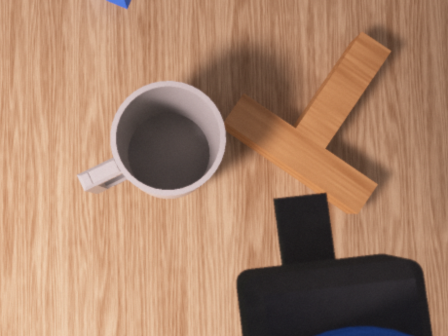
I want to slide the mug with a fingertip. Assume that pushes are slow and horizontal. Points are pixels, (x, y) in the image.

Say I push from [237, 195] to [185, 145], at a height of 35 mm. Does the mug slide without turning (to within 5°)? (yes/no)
no
